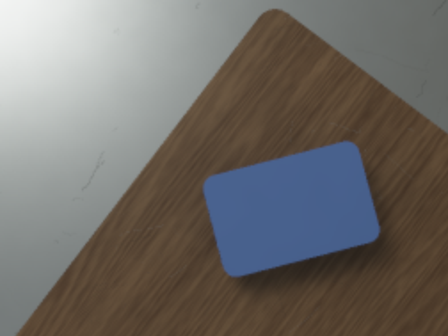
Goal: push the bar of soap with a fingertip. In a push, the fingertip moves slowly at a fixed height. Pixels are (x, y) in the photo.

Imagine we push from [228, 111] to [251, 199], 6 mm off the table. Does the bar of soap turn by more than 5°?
Yes
